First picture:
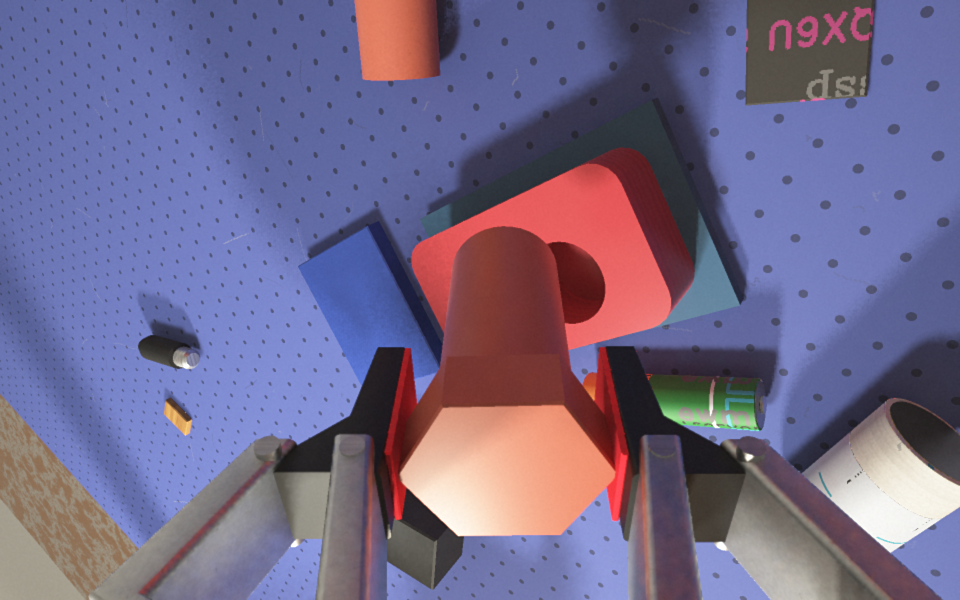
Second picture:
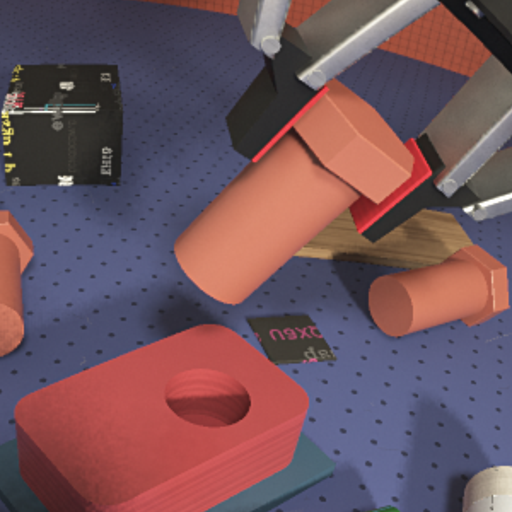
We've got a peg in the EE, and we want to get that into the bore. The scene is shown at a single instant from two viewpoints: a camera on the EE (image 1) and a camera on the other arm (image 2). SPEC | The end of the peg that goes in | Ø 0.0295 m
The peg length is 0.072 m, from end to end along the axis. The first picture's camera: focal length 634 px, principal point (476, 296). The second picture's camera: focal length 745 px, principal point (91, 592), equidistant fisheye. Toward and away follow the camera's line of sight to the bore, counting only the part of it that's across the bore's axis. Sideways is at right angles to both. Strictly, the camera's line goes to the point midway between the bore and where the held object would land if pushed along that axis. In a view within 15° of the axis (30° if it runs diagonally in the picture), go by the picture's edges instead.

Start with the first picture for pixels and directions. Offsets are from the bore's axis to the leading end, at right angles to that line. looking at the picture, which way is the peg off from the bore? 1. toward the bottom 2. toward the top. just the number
2

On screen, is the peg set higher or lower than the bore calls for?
higher

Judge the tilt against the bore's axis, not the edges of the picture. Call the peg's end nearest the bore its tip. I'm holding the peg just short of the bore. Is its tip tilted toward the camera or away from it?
Away from the camera.

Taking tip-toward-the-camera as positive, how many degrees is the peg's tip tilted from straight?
-16.0 degrees

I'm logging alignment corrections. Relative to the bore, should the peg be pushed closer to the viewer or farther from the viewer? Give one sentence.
It should be pushed farther from the viewer.

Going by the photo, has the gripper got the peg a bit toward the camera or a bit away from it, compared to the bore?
A bit toward the camera, 12.5 mm.

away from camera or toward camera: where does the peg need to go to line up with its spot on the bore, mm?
away from camera, 12.5 mm

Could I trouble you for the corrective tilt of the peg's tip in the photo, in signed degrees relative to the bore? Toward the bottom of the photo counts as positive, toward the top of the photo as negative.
+27.3°
